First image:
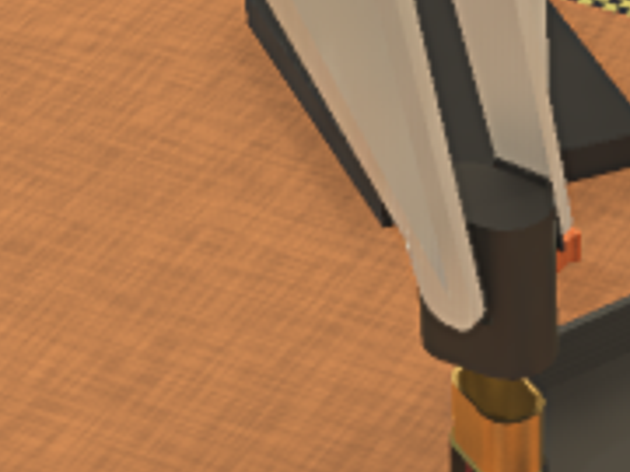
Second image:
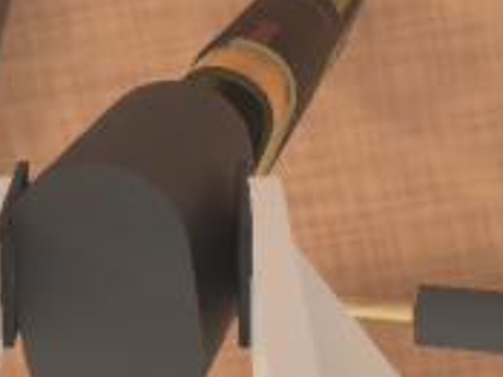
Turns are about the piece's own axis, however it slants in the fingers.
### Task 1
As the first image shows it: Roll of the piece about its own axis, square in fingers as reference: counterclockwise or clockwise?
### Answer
Counterclockwise

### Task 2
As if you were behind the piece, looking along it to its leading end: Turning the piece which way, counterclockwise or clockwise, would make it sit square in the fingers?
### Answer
Clockwise
